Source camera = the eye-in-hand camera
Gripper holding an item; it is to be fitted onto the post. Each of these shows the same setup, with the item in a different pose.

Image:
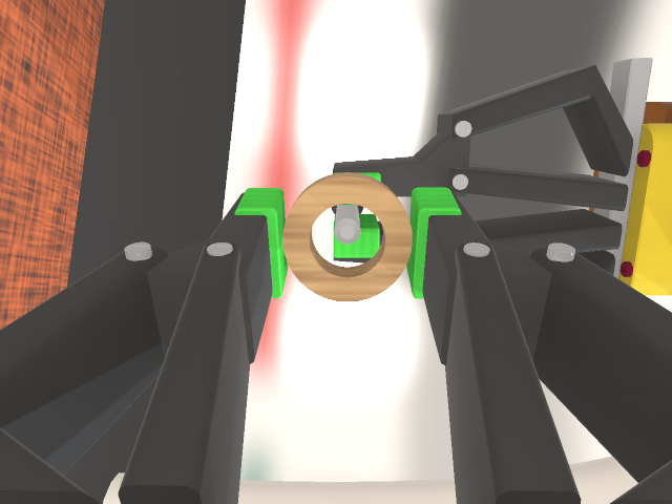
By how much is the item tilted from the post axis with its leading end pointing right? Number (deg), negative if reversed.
0
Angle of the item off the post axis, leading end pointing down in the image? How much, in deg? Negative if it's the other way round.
0
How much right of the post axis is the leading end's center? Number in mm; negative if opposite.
0.0
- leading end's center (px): (347, 233)
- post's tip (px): (347, 232)
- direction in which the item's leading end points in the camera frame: [0.03, -0.27, 0.96]

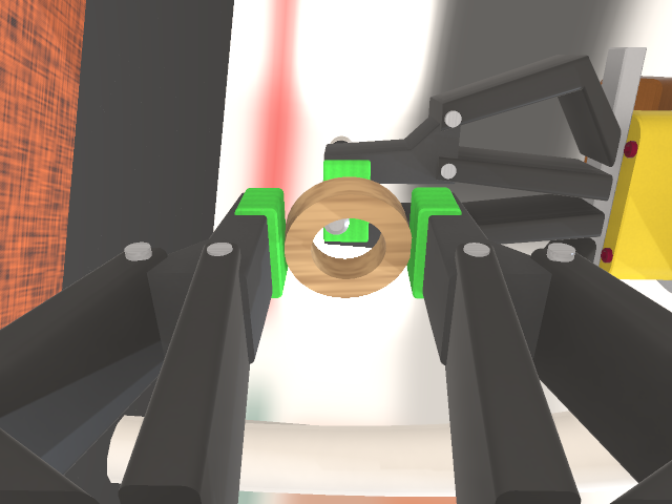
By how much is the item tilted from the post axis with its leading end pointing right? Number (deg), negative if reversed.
-5
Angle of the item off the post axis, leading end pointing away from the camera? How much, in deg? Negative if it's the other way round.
-14
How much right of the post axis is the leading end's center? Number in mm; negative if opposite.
2.8
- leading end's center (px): (346, 230)
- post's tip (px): (336, 224)
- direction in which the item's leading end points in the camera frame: [-0.05, -0.59, 0.80]

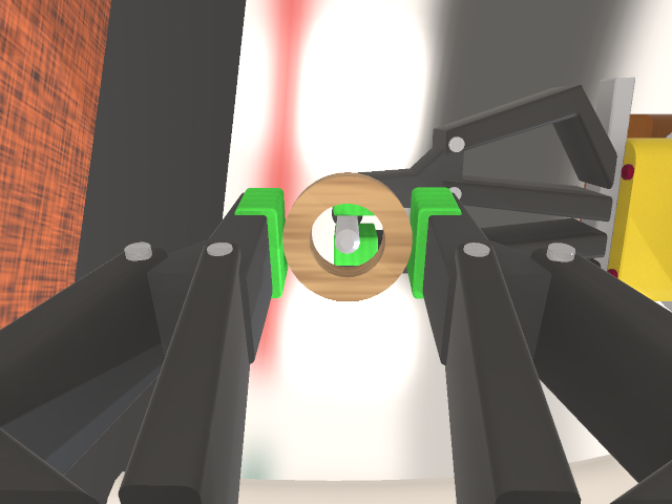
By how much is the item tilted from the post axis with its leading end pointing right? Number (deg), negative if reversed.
0
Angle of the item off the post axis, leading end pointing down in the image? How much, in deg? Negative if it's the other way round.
0
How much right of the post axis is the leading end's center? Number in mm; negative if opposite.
0.0
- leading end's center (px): (347, 233)
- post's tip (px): (347, 243)
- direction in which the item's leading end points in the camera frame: [0.03, -0.27, 0.96]

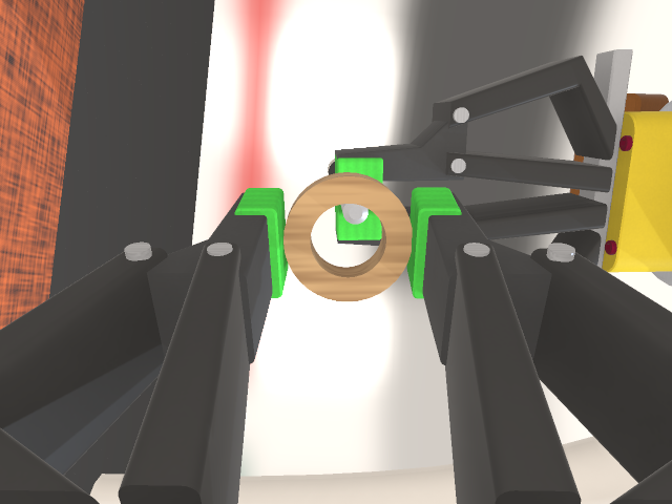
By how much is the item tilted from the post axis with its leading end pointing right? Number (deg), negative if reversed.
0
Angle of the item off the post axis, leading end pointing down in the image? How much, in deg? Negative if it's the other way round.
0
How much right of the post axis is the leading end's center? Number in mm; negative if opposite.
-3.1
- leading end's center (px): (346, 233)
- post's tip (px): (356, 213)
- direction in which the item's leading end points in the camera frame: [-0.03, -0.26, 0.96]

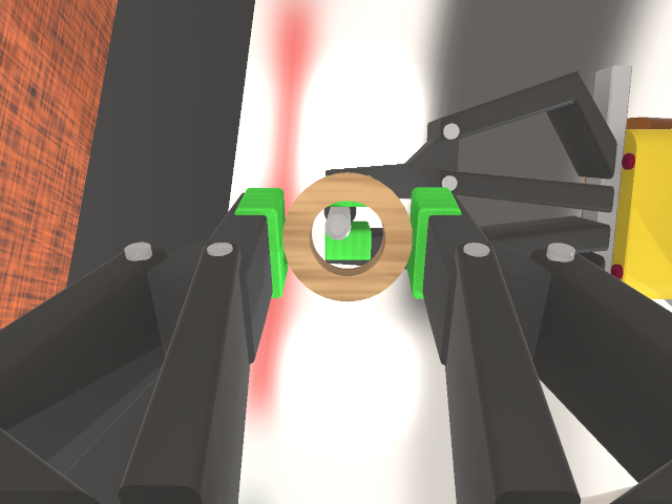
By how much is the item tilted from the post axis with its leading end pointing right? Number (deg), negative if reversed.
0
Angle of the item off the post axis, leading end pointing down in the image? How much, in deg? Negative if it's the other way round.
0
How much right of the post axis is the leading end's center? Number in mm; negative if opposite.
2.6
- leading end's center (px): (347, 233)
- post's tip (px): (337, 227)
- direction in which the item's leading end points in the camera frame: [0.03, -0.19, 0.98]

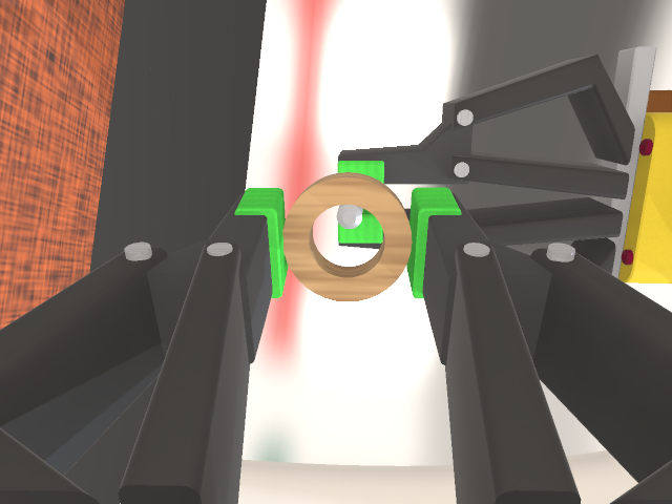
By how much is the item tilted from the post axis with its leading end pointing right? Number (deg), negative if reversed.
0
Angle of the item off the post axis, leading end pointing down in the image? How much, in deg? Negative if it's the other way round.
0
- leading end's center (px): (348, 232)
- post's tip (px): (349, 217)
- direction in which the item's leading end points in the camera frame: [0.07, -0.29, 0.96]
